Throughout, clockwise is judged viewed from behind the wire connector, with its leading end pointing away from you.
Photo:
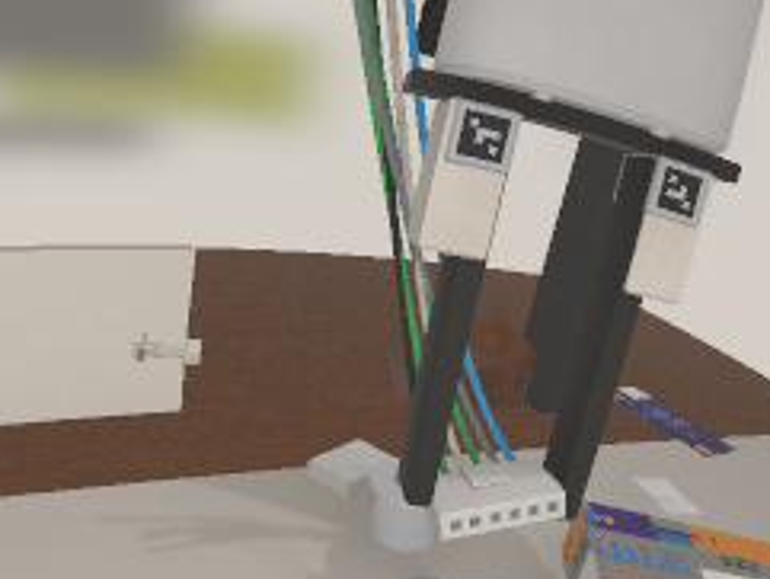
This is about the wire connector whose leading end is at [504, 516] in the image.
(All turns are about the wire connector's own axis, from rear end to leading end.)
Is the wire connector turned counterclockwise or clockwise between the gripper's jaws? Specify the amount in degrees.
clockwise, 16°

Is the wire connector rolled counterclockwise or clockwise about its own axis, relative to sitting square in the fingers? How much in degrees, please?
clockwise, 16°
